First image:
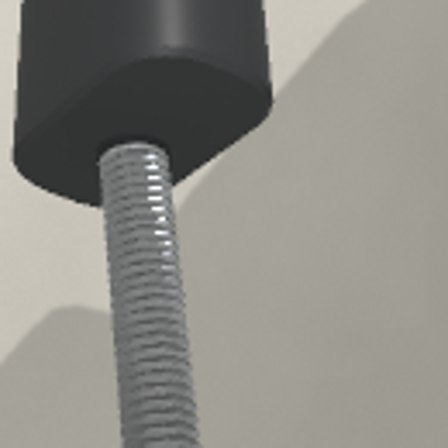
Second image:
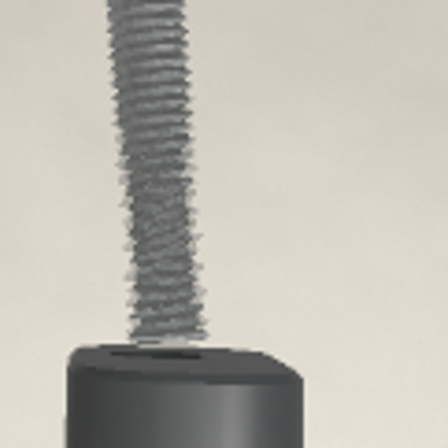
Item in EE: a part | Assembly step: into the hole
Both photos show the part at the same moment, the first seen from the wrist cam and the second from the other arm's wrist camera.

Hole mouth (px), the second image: (157, 354)
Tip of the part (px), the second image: (168, 340)
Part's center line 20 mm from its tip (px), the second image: (154, 128)
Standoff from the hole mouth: 1.5 mm
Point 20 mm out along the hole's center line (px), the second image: (160, 144)
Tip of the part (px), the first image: (133, 159)
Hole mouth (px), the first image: (133, 156)
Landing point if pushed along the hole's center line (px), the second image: (168, 356)
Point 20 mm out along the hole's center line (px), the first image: (135, 317)
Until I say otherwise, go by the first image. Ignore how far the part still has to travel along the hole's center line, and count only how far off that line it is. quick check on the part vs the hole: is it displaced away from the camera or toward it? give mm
toward the camera, 1.6 mm
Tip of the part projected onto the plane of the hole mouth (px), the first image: (133, 148)
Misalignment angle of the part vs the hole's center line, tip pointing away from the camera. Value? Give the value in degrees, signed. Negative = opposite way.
-3
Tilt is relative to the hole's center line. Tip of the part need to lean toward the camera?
No
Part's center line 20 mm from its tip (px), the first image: (149, 327)
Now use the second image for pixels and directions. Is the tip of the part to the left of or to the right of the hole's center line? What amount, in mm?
Right, 1.0 mm
